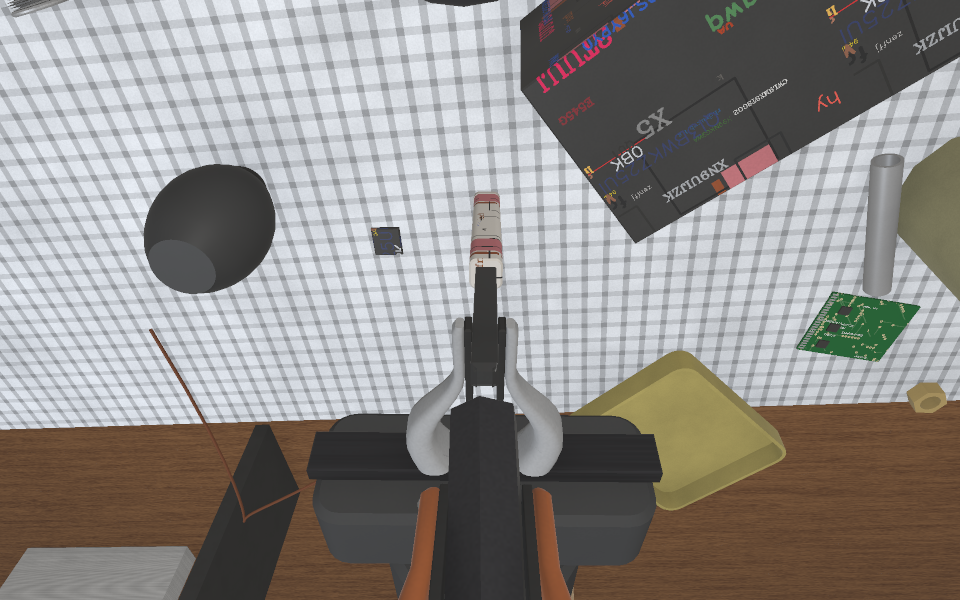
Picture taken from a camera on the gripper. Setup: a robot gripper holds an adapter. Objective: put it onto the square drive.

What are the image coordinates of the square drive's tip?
x=484, y=377

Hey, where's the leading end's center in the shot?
x=484, y=415

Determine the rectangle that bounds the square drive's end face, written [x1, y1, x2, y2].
[473, 368, 496, 387]

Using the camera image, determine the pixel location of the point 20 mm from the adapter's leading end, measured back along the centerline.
x=485, y=508

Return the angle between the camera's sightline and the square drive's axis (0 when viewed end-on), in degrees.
34 degrees

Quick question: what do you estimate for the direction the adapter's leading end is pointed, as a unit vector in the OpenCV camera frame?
[-0.01, -0.73, 0.69]

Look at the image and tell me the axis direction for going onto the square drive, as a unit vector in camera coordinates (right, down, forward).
[0.01, -0.45, 0.89]

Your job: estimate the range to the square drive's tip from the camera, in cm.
13.9 cm

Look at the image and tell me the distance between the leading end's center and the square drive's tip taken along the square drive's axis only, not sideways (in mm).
14 mm

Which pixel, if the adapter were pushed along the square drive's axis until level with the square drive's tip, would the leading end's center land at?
x=484, y=377

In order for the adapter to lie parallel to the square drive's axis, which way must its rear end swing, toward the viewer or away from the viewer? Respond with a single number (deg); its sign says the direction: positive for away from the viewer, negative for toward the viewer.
-20

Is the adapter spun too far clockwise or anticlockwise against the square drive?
anticlockwise

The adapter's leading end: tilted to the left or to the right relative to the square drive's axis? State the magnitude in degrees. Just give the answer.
left, 1 degree

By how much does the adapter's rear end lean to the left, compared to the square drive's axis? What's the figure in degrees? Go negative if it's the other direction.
-1
